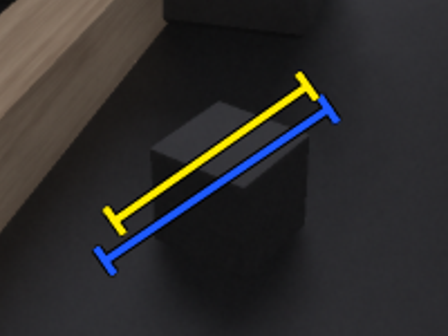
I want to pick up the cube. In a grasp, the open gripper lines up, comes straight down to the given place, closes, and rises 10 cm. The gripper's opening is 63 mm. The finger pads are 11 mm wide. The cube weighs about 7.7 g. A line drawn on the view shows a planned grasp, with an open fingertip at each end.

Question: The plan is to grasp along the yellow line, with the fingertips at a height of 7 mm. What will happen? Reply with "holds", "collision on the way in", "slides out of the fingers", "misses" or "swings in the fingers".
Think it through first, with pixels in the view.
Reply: Open fingertips: (114, 220) and (307, 86)
Way in: clear.
The fingers overlap it by 13 mm from their tips.
They meet a corner or a slope.
That's too steep for friction to hold.
Answer: slides out of the fingers
